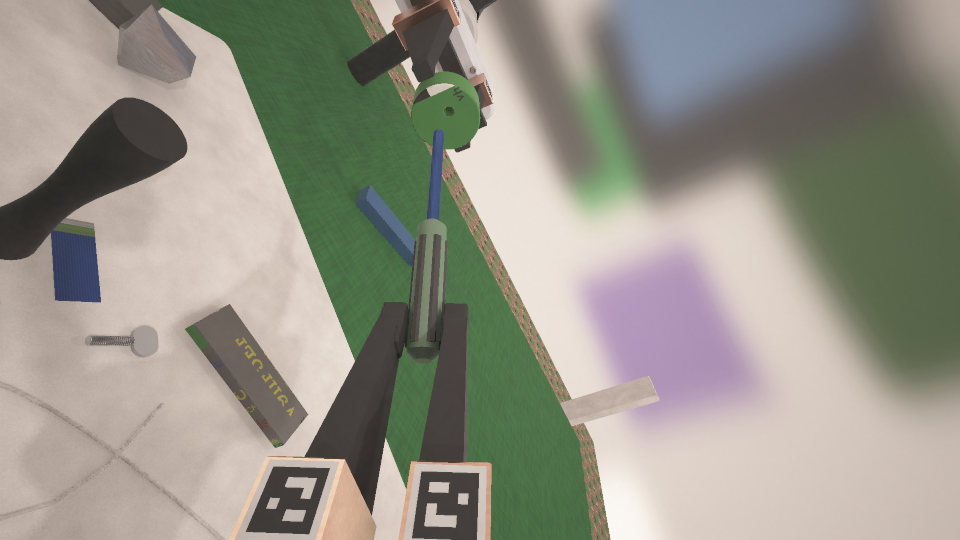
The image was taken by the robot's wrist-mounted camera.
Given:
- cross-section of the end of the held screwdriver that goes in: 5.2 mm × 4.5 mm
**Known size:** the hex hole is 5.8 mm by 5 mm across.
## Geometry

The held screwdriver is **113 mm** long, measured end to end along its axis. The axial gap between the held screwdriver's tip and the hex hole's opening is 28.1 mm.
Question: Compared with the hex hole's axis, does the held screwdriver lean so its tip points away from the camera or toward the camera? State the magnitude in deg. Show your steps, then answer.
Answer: Tip at [438, 132]
50 mm back along its center line: [433, 214]
If it were straight, that would be at [433, 195]
The difference has a component of 20.1 px away from the camera
At about 1.92 px/mm, that's 20.1 / 1.92 = 10.5 mm
Its tail end leans asin(10.5 / 50) = 12° that way, so its tip points toward the camera
=> Toward, 12 degrees

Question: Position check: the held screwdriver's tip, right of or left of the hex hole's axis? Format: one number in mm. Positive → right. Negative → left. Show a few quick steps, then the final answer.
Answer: Tip at [438, 132], hex hole at [448, 112]
Gap along the axis ≈ 28.1 mm
Pushed straight in, it lands at [441, 106]
Its miss has a component of 8.1 px left
Scale that way ≈ 1.88 px/mm
Offset = 8.1 / 1.88 = 4.3 mm
=> -4.3

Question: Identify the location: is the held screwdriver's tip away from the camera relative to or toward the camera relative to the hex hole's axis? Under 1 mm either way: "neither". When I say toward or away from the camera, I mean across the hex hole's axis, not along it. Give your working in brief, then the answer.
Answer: Tip at [438, 132], hex hole at [448, 112]
Gap along the axis ≈ 28.1 mm
Pushed straight in, it lands at [441, 106]
Its miss has a component of 5.2 px toward the camera
Scale that way ≈ 1.81 px/mm
Offset = 5.2 / 1.81 = 2.9 mm
=> Toward
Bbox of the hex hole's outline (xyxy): [443, 107, 453, 116]
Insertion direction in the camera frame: [-0.03, -0.74, 0.67]
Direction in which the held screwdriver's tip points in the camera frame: [0.00, -0.86, 0.50]
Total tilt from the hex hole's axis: 12 degrees
